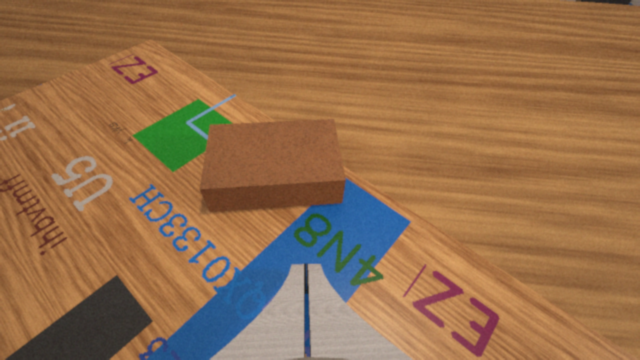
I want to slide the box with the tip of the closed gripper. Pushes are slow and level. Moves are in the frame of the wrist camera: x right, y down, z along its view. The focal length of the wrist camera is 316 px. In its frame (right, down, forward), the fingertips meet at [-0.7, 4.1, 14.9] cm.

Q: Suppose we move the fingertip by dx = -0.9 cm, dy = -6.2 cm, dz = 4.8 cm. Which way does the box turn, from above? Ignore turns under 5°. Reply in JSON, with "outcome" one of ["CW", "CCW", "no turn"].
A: {"outcome": "CCW"}

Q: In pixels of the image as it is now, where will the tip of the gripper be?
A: [295, 146]

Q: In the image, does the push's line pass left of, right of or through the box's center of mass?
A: Right of it
